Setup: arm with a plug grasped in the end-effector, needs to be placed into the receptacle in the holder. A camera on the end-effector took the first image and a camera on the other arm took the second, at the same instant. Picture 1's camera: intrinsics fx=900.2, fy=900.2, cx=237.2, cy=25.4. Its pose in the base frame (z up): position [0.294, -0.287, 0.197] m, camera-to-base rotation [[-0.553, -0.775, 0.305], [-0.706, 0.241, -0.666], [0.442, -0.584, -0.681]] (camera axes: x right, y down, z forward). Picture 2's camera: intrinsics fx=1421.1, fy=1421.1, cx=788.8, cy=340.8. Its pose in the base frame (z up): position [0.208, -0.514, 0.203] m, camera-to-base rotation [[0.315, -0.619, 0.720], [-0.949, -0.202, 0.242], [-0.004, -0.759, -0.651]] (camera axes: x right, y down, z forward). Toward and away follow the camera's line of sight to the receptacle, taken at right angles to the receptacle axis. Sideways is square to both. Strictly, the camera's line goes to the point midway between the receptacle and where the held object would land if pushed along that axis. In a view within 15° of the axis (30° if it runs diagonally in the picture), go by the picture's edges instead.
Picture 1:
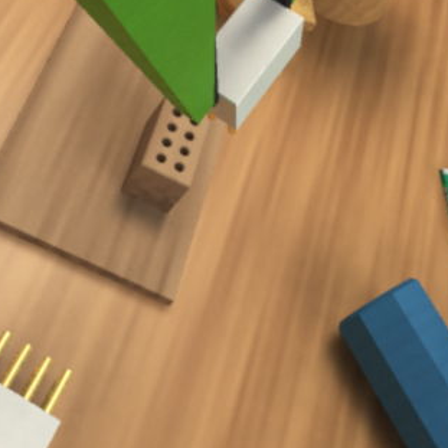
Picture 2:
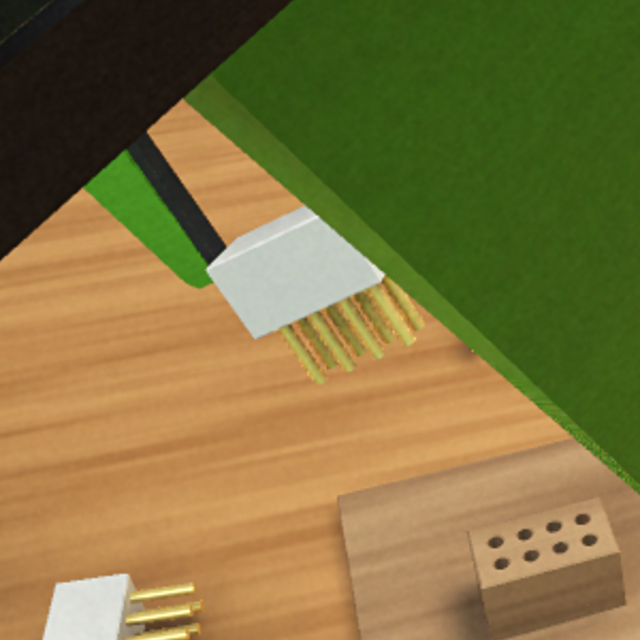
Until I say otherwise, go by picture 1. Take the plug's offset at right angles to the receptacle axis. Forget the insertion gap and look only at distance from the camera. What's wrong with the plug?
Too close to the camera.
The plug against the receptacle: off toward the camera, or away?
toward the camera
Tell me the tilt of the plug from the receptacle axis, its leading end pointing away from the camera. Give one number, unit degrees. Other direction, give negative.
25
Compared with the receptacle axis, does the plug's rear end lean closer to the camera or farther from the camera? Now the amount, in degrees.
Closer, 25°
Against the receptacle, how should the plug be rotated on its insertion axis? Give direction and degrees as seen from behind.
Anticlockwise 19°
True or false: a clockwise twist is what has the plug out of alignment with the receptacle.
True
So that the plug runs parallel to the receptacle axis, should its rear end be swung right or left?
Right
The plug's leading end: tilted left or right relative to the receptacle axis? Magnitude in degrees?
Right, 15°
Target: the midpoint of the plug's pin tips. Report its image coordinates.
[244, 93]
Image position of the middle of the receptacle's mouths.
[178, 138]
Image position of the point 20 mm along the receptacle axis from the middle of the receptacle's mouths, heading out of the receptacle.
[211, 97]
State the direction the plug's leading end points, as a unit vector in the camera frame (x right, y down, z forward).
[0.00, 0.46, 0.89]
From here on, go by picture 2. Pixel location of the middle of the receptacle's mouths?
[542, 540]
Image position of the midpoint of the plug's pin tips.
[370, 354]
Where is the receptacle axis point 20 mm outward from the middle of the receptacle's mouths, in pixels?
[527, 457]
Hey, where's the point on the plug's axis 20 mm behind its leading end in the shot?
[293, 239]
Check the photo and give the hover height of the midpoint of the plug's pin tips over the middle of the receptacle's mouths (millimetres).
47.8 mm
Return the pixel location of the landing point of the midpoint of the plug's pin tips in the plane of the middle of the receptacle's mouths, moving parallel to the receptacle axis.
[426, 568]
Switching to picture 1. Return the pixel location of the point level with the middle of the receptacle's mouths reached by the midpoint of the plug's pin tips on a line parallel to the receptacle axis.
[155, 200]
